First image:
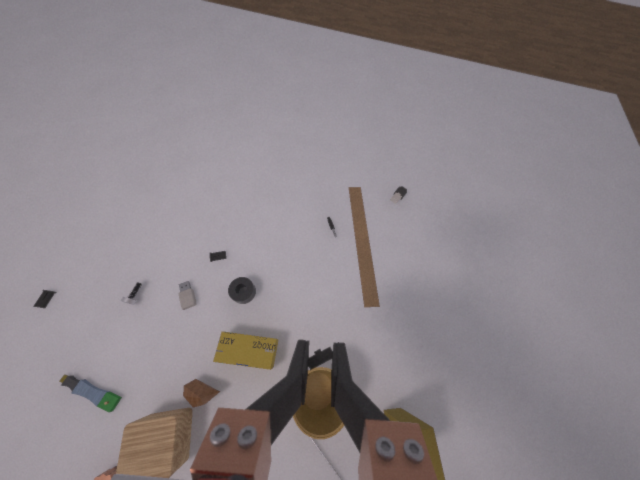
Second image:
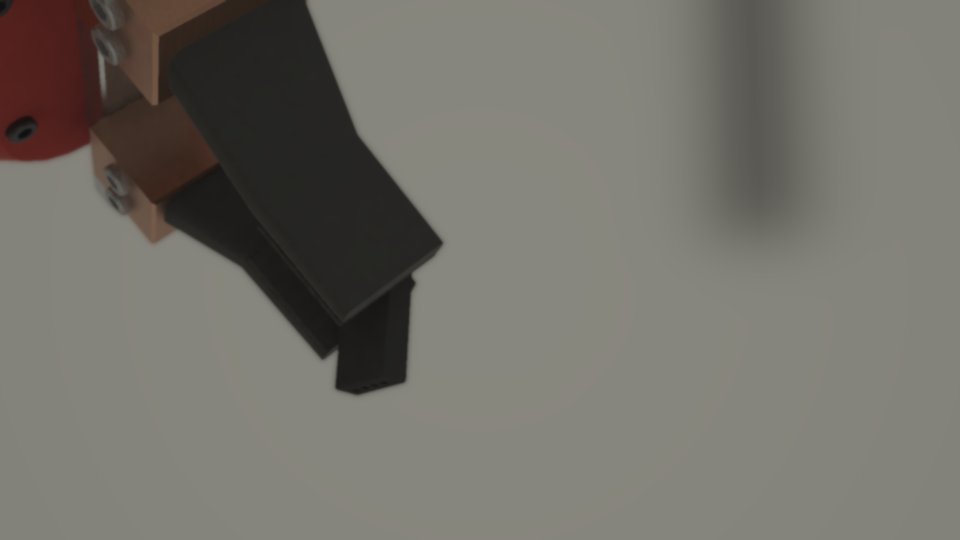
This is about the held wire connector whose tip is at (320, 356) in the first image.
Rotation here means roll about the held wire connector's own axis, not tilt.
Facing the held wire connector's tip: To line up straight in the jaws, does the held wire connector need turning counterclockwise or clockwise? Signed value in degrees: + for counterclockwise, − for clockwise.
29
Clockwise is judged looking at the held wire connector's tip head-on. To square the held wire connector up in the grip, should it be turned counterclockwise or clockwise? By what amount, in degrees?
Counterclockwise, 29°
